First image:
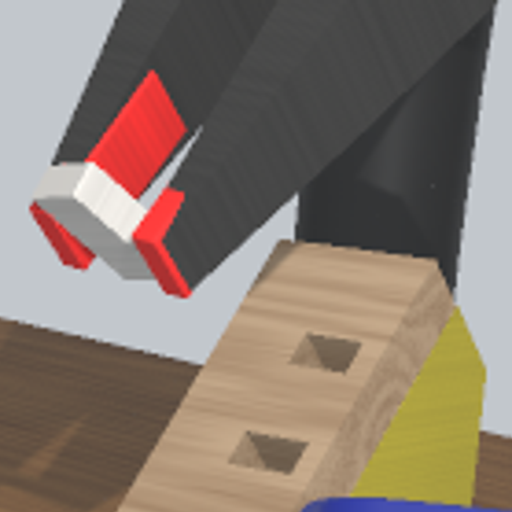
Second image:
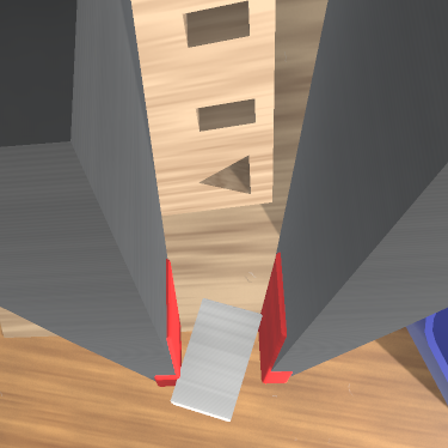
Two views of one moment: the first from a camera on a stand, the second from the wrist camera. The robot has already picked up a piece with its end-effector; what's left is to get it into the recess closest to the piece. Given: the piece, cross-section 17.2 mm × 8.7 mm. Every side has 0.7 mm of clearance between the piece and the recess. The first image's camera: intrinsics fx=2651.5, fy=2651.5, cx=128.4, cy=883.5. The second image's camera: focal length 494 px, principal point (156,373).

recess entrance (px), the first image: (267,453)
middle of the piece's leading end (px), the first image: (157,264)
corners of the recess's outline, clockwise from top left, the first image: (245,431), (308,442), (290,475), (226,463)
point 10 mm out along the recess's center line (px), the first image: (252,427)
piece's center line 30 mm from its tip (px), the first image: (63,182)
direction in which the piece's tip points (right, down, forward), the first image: [0.68, 0.46, 0.57]
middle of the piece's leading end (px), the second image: (232,309)
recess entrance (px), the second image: (226,115)
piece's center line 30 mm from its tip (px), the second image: (201,409)
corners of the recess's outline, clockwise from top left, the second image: (195,108), (254,98), (255,122), (199,131)
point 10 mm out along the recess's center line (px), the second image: (227,141)
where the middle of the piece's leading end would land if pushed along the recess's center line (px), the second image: (223,117)
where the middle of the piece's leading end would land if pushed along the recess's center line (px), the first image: (263,454)
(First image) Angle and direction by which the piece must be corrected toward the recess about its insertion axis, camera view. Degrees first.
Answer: 6° counterclockwise
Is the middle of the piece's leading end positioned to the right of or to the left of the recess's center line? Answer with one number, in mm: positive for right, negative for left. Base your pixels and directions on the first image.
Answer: -1
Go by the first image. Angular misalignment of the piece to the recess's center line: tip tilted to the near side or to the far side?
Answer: near side
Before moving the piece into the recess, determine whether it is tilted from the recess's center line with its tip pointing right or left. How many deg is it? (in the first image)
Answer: right, 17°
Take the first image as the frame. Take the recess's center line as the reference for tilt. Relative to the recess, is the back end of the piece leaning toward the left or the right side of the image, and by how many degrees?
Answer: Toward the left side, 17 degrees
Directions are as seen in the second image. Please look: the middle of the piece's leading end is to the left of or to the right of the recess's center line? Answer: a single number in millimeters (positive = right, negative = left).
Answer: -1
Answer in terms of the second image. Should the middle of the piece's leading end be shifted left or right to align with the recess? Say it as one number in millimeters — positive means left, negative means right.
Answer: -1
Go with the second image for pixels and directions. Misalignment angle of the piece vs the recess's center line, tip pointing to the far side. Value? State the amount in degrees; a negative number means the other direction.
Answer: -8
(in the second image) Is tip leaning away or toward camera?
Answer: toward
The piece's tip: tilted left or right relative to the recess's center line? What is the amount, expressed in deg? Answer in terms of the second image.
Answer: right, 19°
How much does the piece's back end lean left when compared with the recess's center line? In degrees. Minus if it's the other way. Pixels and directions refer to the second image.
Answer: +19
